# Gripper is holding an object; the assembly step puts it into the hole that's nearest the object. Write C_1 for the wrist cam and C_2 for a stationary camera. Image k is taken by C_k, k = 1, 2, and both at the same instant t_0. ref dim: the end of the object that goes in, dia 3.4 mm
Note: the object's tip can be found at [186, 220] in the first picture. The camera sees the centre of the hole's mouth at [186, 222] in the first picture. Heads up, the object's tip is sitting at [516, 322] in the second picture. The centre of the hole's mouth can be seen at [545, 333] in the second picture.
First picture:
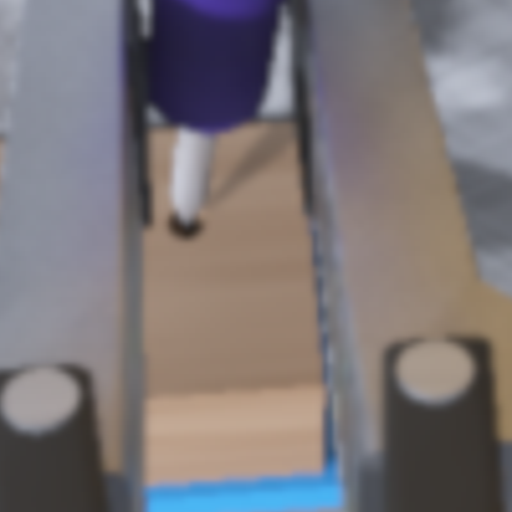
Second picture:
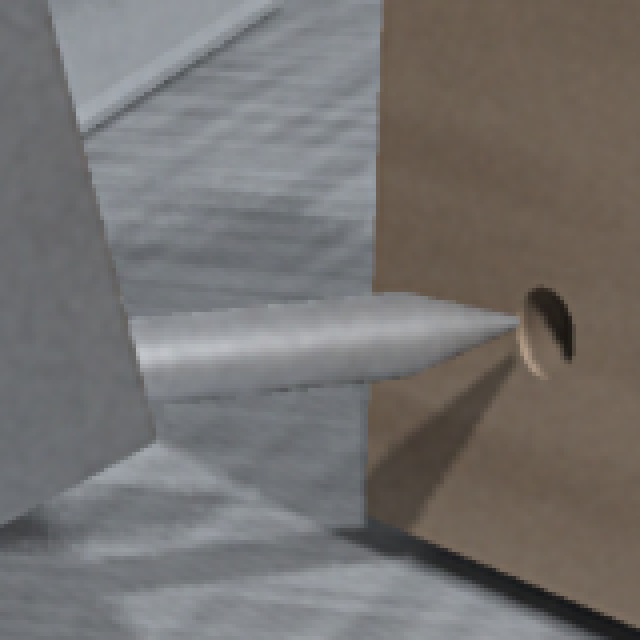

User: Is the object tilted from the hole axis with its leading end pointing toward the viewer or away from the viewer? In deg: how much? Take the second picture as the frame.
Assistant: 5.9° toward
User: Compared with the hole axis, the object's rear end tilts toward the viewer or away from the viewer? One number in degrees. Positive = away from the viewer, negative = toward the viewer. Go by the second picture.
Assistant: 5.9
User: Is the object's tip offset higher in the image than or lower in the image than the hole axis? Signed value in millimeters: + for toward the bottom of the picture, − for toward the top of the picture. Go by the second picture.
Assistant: -0.6
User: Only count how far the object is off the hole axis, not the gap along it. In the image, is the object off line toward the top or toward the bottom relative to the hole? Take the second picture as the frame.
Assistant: Toward the top
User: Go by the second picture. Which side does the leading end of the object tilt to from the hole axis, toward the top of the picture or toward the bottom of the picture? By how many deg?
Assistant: 2.4° down
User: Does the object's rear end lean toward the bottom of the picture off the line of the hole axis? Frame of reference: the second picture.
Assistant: No
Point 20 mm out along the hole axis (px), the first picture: [176, 112]
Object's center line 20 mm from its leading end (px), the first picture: [202, 110]
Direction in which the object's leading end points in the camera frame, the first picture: [-0.12, 0.57, 0.81]
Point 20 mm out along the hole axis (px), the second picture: [118, 401]
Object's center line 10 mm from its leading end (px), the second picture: [290, 346]
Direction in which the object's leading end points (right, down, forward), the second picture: [0.91, -0.13, 0.39]
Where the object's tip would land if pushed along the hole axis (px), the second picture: [545, 317]
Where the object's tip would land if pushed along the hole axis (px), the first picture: [187, 228]
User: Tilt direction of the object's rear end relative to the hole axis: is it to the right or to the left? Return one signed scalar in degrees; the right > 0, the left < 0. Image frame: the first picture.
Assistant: 6.4
